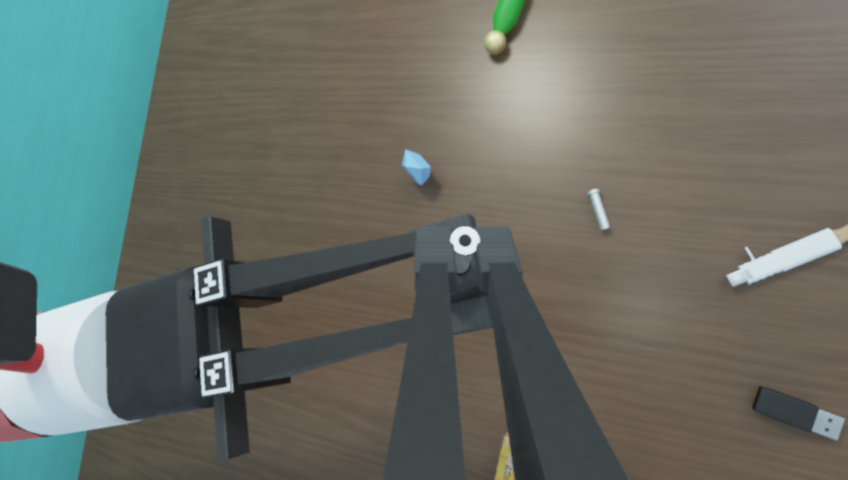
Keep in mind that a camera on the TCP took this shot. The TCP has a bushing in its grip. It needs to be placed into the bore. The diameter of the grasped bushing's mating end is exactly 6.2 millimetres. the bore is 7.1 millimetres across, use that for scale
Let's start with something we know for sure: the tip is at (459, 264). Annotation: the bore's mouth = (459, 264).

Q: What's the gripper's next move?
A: It's lined up and straight, so slide it straight in.
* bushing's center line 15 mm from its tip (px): (462, 251)
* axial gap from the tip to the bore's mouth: 0.6 mm
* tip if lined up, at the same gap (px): (459, 264)
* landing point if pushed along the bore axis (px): (459, 264)
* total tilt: 0°
